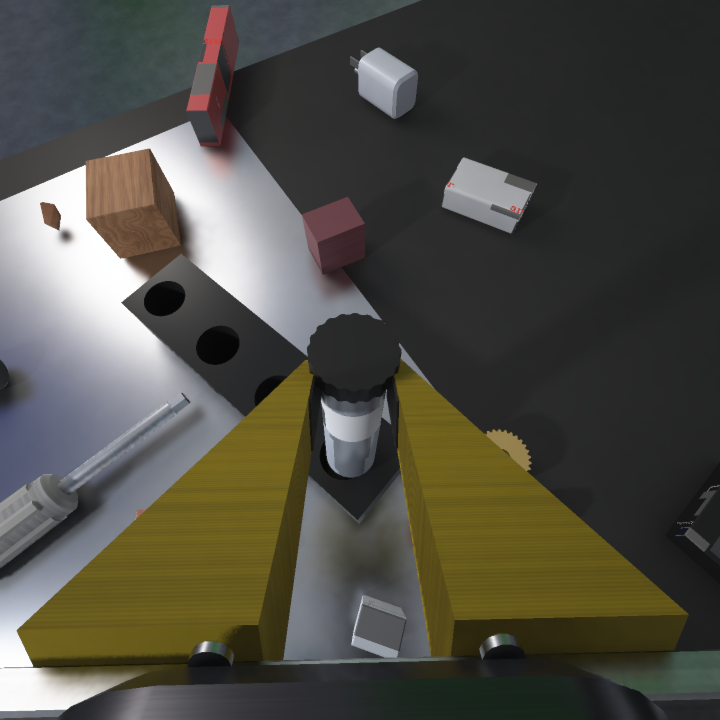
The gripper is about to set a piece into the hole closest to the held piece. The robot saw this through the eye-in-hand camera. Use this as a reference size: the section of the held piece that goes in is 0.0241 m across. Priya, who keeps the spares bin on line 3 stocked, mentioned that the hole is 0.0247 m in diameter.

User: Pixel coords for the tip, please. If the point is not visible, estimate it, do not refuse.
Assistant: x=350, y=454

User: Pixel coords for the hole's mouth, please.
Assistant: x=344, y=455

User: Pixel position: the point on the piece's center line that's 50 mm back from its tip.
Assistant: x=352, y=409

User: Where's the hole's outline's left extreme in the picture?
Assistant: x=319, y=455

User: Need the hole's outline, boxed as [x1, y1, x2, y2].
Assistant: [319, 431, 368, 480]

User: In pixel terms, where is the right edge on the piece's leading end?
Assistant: x=372, y=454

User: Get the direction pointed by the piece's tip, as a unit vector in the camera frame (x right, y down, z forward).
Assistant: [-0.03, 0.55, 0.84]

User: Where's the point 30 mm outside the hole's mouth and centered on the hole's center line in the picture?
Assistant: x=340, y=441

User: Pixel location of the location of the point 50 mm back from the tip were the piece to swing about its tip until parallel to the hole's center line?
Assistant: x=346, y=429

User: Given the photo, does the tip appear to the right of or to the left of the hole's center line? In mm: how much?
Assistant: right, 3.5 mm

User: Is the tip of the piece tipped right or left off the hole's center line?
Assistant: left

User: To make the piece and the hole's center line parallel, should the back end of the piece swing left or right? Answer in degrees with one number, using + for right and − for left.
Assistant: -3

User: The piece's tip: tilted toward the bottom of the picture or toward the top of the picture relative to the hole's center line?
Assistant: down

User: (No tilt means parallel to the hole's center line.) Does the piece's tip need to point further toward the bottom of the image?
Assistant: No

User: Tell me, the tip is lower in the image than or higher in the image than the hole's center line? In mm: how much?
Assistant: 0.0 mm

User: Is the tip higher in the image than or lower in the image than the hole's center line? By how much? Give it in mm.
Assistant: 0.0 mm
